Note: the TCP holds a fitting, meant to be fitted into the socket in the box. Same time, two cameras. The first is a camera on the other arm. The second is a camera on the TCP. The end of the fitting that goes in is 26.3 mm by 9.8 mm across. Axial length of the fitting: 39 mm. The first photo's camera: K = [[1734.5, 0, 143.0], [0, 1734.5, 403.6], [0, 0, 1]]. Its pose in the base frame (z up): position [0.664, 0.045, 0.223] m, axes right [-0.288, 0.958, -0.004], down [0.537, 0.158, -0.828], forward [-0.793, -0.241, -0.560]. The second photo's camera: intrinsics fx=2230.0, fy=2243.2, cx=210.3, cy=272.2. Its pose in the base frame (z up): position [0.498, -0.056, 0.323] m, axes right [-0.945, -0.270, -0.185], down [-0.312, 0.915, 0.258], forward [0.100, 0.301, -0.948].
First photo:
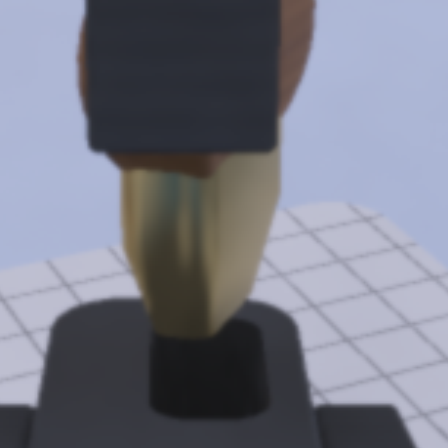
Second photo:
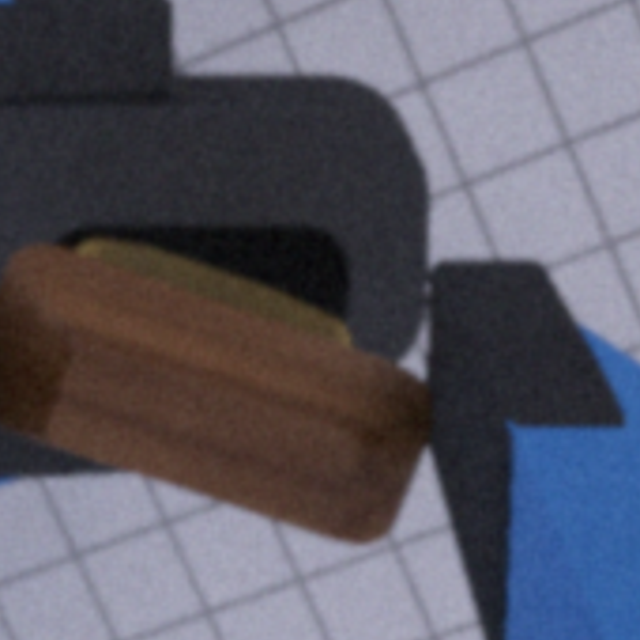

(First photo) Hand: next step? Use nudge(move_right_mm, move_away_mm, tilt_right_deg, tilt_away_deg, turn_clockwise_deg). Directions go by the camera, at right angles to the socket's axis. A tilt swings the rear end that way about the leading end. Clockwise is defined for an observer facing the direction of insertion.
nudge(0.4, -0.4, 0, 0, -20)
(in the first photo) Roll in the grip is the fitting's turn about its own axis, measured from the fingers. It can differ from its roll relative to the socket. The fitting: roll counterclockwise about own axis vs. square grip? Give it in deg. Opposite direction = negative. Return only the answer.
-19
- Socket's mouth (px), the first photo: [207, 364]
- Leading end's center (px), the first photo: [204, 310]
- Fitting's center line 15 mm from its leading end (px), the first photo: [204, 166]
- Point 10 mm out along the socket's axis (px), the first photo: [208, 272]
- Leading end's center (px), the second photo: [202, 300]
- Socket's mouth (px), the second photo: [197, 287]
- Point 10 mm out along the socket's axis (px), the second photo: [197, 317]
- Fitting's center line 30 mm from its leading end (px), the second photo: [203, 403]
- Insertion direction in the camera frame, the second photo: [-0.01, -0.25, 0.97]
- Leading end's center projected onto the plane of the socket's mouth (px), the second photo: [202, 283]
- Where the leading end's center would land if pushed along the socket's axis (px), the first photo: [204, 363]
